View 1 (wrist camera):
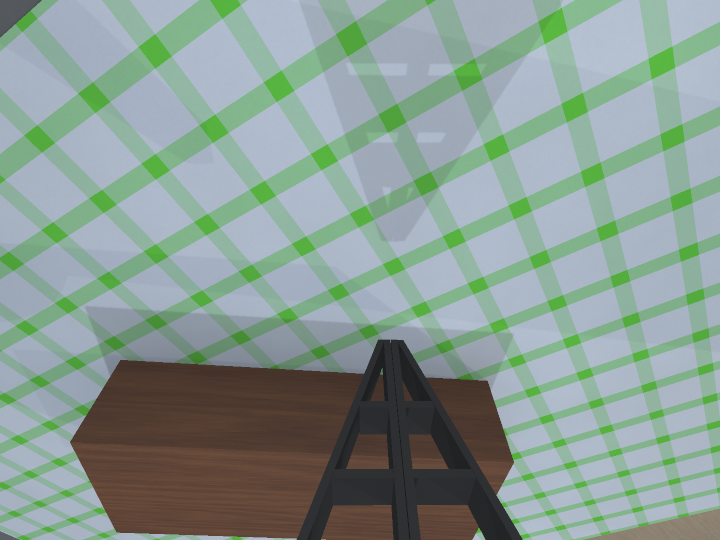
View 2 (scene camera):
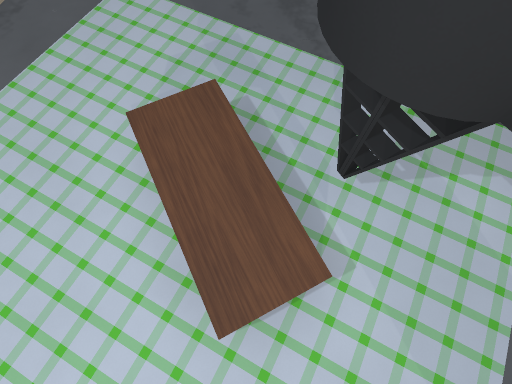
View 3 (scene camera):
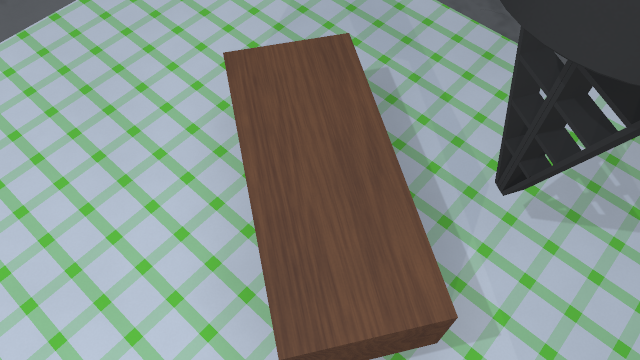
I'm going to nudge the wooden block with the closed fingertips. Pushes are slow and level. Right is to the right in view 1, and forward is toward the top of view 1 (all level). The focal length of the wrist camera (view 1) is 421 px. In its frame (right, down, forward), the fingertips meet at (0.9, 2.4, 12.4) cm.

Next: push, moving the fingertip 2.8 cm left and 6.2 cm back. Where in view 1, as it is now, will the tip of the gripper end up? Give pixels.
(309, 469)

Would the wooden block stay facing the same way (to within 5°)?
Yes.

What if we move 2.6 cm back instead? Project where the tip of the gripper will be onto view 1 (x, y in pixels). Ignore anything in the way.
(386, 408)

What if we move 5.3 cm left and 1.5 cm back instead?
(219, 386)
